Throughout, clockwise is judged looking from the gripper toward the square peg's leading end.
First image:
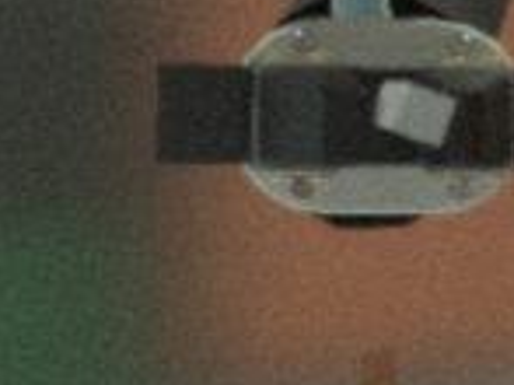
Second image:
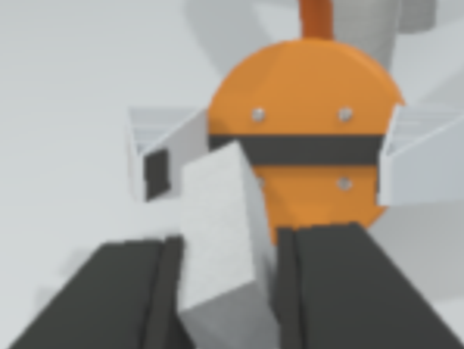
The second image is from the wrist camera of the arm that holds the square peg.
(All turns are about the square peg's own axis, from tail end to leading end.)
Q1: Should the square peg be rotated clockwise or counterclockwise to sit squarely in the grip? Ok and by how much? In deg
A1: 19.4° clockwise
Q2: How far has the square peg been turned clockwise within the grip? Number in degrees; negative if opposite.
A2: -19.4
